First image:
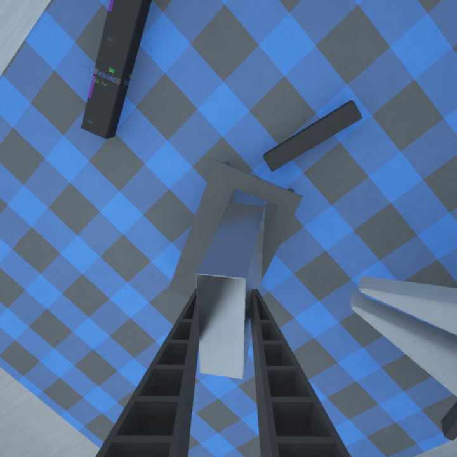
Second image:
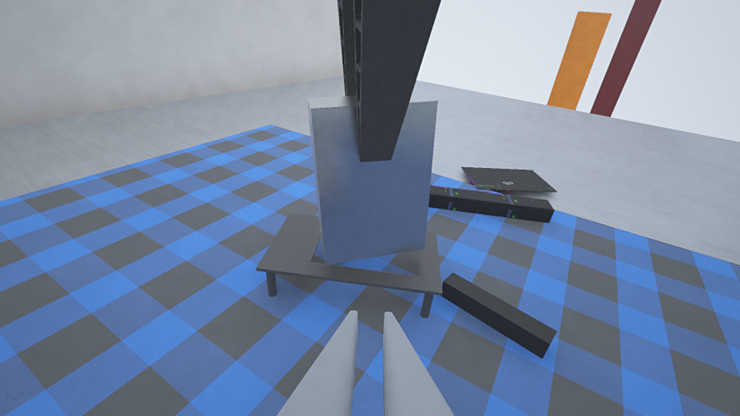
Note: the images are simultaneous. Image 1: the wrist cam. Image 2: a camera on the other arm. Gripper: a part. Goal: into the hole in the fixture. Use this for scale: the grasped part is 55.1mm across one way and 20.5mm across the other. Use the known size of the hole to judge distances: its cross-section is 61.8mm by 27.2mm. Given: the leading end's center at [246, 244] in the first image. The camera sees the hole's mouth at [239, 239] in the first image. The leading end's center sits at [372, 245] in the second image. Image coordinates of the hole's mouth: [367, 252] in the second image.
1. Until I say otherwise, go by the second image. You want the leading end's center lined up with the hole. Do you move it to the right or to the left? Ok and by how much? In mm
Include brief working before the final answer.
Leading end at [372, 245], hole at [367, 252]
Gap along the axis ≈ 9.4 mm
Pushed straight in, it lands at [370, 259]
Its miss has a component of 4.0 px to the right
Scale that way ≈ 1.71 px/mm
Offset = 4.0 / 1.71 = 2.3 mm
Answer: Left, 2.3 mm
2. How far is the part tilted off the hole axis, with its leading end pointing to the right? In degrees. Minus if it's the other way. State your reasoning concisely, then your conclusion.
Leading end at [372, 245]
50 mm back along its center line: [371, 163]
If it were straight, that would be at [379, 164]
The difference has a component of 8.5 px to the left
At about 2.04 px/mm, that's 8.5 / 2.04 = 4.2 mm
Its rear end leans asin(4.2 / 50) = 5° that way, so its leading end points to the right
Answer: 5
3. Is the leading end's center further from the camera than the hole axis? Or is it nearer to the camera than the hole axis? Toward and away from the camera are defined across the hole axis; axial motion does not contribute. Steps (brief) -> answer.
The second image: leading end at [372, 245], hole at [367, 252]
The first image: leading end at [246, 244], hole at [239, 239]
Let g be the gap along the axis, d the offset away from the second image's camera, and s the offset to the right in the second image
s ≈ 2.3 mm
In the second image it looks 3.9 mm out along the axis: 0.79 g + 0.61 d = 3.9
In the first image it looks 5.8 mm across the axis (right is positive): -1.0 d + 0.03 s = 5.8
Solving: g = 9.4 mm, d = -5.7 mm
Answer: Nearer
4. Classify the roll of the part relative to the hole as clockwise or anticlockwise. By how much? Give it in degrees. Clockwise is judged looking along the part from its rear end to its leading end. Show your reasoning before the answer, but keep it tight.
Across its leading end, its midline runs from [323, 253] to [418, 239]
Matched to the hole, that would run from [324, 243] to [421, 248]
So it's rolled about 20° anticlockwise
Answer: Anticlockwise, 20 degrees
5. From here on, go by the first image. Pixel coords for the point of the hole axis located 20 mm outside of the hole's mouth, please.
[234, 251]
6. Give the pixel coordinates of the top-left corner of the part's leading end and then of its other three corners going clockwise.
[231, 202], [265, 205], [261, 283], [230, 280]
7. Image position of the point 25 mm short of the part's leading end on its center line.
[240, 265]
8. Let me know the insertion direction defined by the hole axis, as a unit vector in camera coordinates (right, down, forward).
[0.14, -0.36, 0.92]
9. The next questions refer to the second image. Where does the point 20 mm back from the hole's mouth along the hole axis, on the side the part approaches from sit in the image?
[369, 224]
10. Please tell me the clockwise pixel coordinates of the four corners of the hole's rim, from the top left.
[321, 233], [419, 245], [419, 274], [310, 260]
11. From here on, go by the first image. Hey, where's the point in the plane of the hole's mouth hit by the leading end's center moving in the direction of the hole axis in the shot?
[248, 239]
